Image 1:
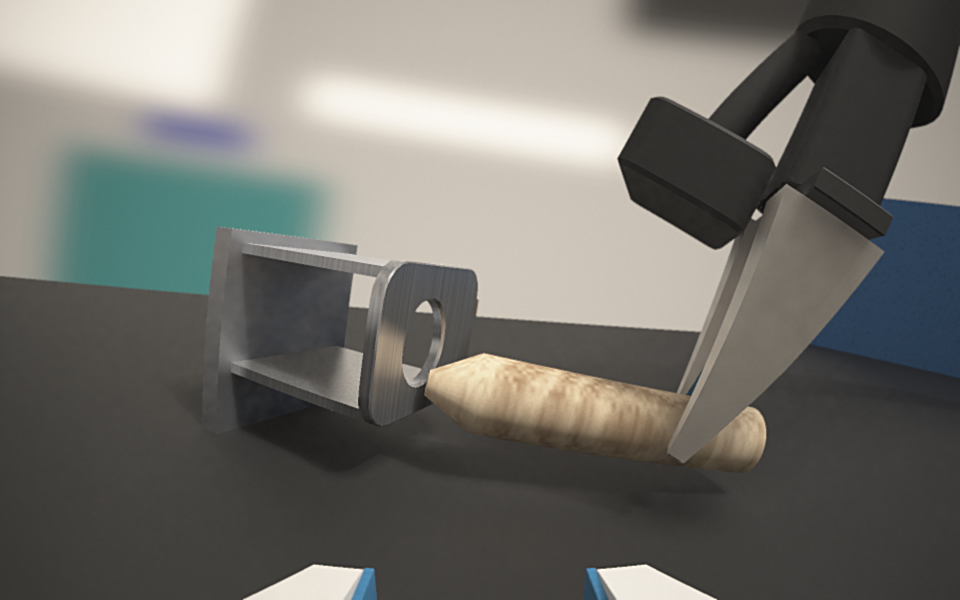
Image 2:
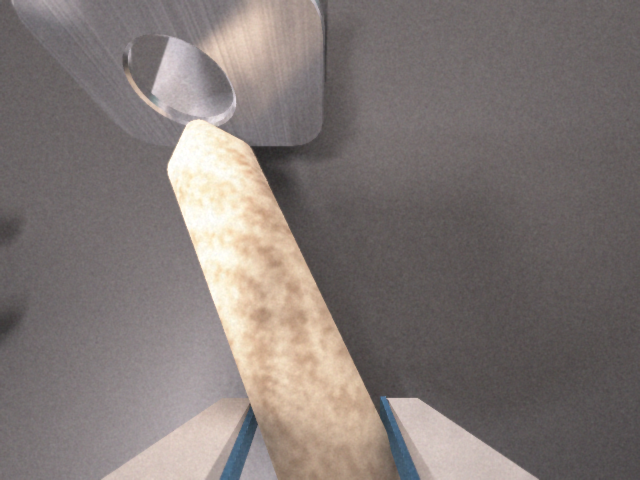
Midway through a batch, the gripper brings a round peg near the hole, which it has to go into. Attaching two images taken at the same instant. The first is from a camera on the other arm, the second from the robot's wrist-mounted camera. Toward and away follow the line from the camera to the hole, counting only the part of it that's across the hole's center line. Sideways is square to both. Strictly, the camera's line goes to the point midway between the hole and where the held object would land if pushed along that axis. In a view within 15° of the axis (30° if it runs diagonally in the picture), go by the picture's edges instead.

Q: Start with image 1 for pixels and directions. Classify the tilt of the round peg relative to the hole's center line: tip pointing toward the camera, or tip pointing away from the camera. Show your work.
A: If it were straight, the round peg would be seen about 66° from end-on
It's seen about 92° from end-on
Its back end leans 92 - 66 = 26° away from the camera, so its tip points toward the camera
Answer: Toward

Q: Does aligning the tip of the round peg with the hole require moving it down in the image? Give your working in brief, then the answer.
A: Tip at (427, 382), hole at (425, 343)
Gap along the axis ≈ 2.6 mm
Pushed straight in, it lands at (419, 380)
Its miss has a component of 37.9 px down in the image
Scale that way ≈ 3.48 px/mm
Offset = 37.9 / 3.48 = 10.9 mm
Answer: No
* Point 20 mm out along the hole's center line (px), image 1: (490, 358)
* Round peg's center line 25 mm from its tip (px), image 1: (511, 400)
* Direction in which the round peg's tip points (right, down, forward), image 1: [-0.97, -0.23, -0.11]
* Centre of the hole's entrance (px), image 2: (183, 89)
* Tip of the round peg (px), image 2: (198, 129)
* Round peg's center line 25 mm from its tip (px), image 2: (227, 199)
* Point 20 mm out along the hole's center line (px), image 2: (167, 151)
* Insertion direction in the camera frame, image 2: [0.00, -0.93, 0.37]
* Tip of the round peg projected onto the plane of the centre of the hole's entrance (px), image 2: (200, 122)

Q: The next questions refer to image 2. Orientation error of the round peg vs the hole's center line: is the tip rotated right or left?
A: Left

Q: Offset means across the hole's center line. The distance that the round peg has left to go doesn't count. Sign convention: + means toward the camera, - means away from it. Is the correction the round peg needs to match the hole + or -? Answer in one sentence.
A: The correction is +.
